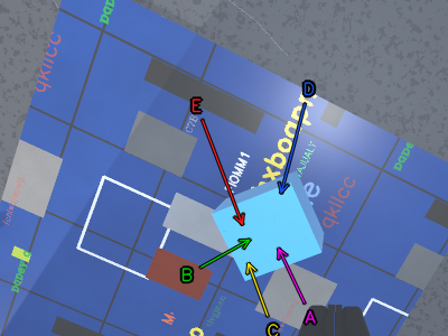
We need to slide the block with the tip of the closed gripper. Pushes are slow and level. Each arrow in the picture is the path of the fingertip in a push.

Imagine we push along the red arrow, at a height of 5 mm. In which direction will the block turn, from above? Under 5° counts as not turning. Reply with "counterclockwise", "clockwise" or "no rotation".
counterclockwise
